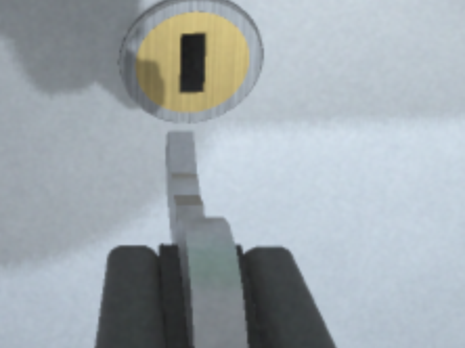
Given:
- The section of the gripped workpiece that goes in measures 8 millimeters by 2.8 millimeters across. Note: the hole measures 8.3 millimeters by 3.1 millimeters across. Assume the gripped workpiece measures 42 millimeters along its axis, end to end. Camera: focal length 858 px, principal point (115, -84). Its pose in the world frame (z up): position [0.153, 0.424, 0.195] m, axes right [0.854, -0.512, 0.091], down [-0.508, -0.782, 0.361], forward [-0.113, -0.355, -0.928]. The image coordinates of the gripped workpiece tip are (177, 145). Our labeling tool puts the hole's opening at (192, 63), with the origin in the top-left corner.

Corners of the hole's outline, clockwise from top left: (180, 33), (206, 32), (204, 92), (179, 93)
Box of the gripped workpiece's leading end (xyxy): [165, 136, 190, 154]
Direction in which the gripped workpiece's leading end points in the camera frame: [0.00, -0.31, 0.95]
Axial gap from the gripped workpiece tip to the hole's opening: 7.0 mm
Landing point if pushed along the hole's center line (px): (168, 110)
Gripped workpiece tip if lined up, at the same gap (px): (203, 95)

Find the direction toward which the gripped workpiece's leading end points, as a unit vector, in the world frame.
[0.05, -0.09, -0.99]

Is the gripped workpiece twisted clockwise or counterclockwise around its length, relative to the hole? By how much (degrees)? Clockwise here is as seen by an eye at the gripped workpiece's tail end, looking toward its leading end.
1° clockwise

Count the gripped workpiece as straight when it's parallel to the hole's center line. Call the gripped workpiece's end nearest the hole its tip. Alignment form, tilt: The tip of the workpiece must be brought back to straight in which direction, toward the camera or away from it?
The tip must be brought back 4° toward the camera.

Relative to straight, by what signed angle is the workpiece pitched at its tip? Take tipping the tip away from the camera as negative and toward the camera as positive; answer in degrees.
-4°

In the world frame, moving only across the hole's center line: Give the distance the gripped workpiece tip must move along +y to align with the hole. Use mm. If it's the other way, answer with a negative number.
4.2

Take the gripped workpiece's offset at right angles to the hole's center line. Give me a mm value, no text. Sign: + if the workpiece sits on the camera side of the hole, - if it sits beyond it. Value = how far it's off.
-5.6

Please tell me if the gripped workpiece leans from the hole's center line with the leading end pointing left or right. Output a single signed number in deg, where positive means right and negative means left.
4

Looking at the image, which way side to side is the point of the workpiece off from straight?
Right
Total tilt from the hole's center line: 6°
